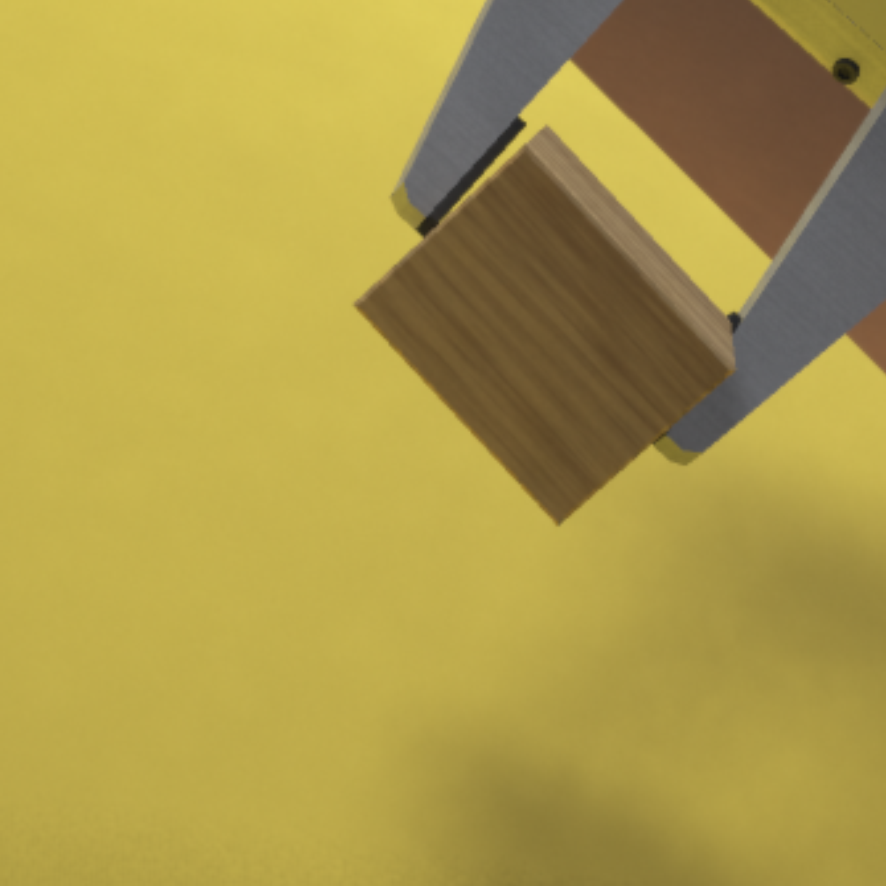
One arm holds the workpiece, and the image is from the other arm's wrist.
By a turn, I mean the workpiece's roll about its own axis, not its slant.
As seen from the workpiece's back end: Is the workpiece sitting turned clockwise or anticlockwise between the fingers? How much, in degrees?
anticlockwise, 5 deg
